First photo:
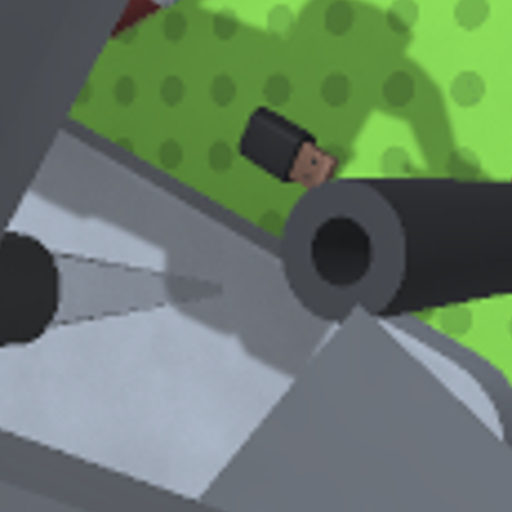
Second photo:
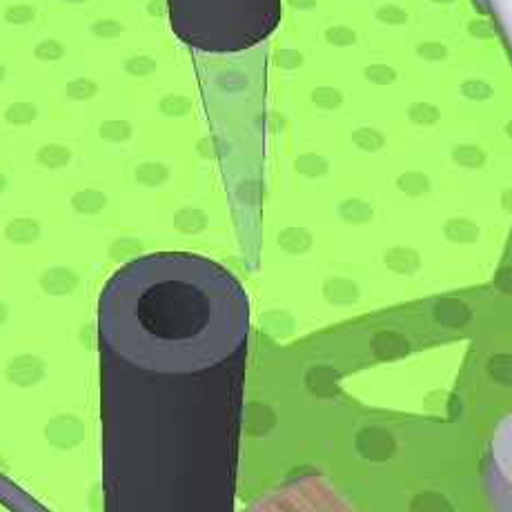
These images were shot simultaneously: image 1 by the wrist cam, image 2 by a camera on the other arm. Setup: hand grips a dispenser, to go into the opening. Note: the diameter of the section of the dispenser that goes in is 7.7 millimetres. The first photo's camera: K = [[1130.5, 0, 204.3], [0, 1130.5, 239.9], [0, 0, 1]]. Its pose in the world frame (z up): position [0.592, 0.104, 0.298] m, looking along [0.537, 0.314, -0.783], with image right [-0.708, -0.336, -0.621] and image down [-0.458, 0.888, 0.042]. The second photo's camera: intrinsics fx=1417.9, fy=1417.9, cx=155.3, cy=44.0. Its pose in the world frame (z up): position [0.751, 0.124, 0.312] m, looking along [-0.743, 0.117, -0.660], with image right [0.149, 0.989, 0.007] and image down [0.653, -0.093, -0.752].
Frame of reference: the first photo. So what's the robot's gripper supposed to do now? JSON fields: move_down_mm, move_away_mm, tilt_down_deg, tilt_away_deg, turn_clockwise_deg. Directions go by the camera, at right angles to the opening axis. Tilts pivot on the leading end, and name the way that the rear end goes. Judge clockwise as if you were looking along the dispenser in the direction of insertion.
{"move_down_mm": -2.8, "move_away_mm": -8.9, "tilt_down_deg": 4, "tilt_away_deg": 6, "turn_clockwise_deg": 0}
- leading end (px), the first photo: (216, 289)
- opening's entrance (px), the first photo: (340, 251)
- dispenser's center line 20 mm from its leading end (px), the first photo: (109, 289)
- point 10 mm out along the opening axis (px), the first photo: (293, 256)
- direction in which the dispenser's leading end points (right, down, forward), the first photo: [0.54, 0.04, 0.84]
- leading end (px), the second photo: (253, 267)
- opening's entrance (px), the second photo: (173, 309)
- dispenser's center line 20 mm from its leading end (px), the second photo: (237, 127)
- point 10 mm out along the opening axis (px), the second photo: (175, 251)
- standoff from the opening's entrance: 13 mm
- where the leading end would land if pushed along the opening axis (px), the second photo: (246, 344)
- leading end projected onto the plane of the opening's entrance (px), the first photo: (281, 281)
